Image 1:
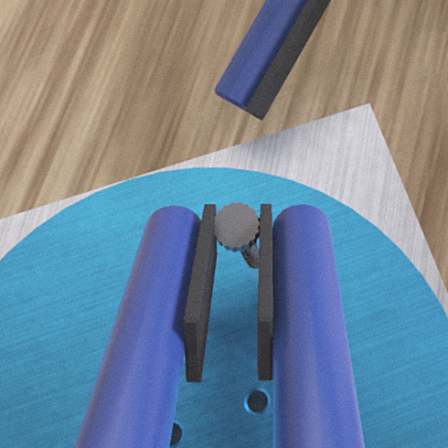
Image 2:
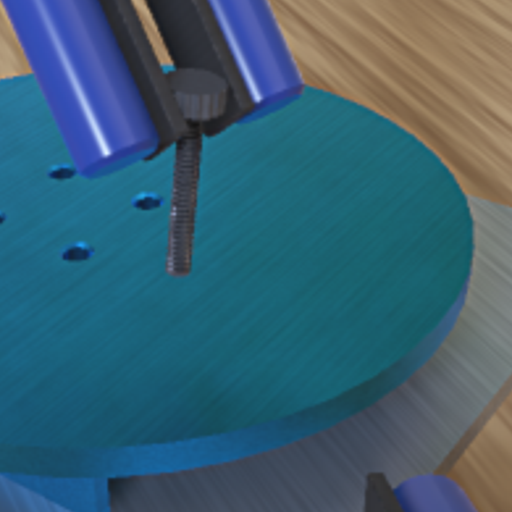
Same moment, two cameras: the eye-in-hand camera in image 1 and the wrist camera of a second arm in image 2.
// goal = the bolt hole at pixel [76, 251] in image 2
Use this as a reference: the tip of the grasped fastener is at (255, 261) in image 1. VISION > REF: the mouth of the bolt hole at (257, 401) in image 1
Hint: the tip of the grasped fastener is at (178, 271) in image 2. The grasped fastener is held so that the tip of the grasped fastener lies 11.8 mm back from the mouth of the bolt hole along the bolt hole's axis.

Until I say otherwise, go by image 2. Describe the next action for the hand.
Swing the grasped fastener's top 6° left, pivoting on its tip. Shift the grasped fastener 16 mm left and 26 mm away from the camera. Then push it straight in.
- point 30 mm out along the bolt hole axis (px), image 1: (255, 394)
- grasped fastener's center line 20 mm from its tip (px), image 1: (243, 239)
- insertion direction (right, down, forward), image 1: [-0.07, 0.37, 0.93]
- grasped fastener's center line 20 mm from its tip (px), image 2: (188, 153)
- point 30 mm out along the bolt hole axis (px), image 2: (61, 95)
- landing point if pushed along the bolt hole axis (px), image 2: (180, 332)
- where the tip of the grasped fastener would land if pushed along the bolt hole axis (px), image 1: (256, 270)
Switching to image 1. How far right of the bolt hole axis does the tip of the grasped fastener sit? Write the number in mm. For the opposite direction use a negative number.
-1
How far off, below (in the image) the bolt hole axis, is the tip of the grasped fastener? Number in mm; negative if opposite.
-31
